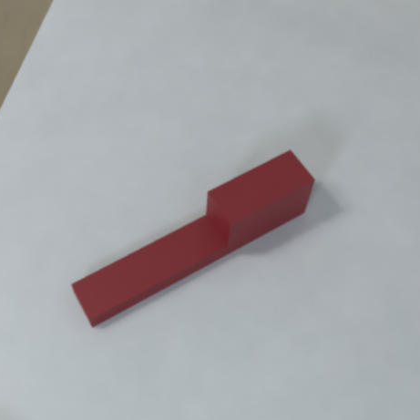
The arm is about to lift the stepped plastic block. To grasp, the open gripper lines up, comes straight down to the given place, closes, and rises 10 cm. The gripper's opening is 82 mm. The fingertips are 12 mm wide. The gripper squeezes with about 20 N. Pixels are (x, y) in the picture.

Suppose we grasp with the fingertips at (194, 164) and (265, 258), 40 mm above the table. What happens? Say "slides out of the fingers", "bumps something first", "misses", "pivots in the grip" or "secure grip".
secure grip
